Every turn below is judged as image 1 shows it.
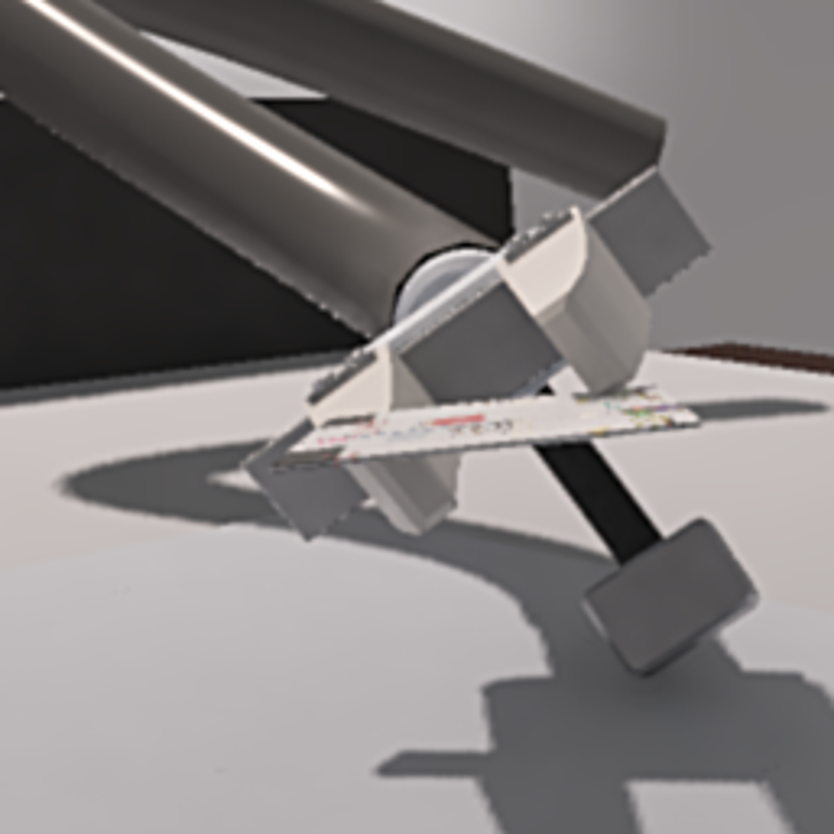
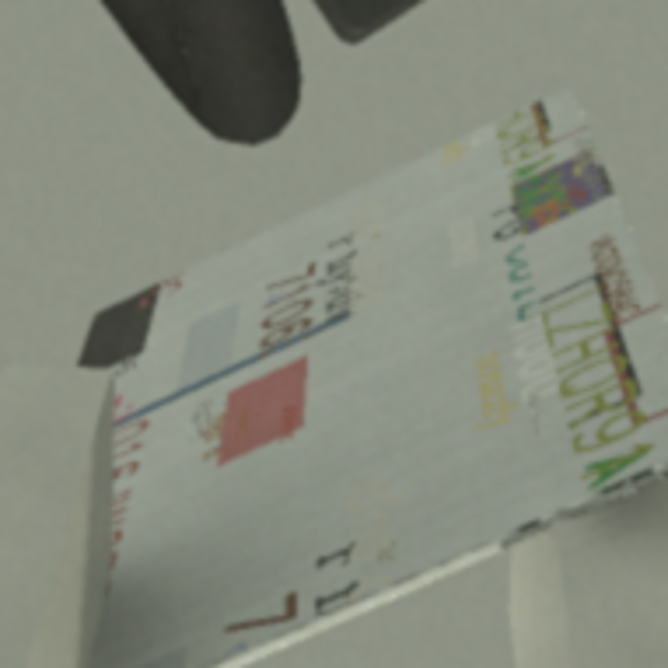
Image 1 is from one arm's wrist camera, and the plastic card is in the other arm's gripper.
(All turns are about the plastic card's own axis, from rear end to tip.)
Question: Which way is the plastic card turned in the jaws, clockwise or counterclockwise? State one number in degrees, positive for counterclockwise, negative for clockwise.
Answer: -30

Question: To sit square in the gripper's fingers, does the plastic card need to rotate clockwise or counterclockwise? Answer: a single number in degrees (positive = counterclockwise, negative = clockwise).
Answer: 30

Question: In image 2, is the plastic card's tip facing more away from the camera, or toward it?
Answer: away
